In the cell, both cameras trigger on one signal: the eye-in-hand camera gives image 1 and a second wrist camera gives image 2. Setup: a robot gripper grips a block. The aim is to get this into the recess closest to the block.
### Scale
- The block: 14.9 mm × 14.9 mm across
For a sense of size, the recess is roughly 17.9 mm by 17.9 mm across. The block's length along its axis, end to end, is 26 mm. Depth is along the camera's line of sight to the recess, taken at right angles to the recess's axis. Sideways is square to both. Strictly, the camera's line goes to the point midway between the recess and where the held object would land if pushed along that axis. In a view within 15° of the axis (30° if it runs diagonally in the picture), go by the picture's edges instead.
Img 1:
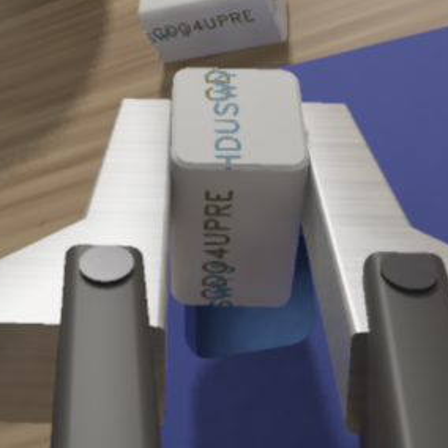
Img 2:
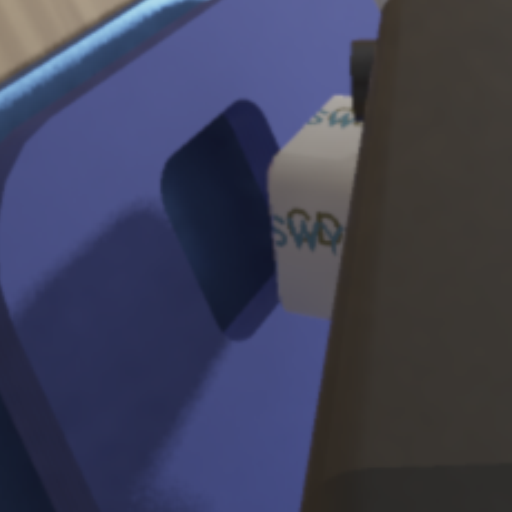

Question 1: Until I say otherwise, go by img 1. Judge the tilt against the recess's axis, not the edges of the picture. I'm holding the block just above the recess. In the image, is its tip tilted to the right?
No

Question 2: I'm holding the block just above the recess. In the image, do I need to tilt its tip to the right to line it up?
Yes

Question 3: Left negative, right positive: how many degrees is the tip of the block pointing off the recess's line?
-20°
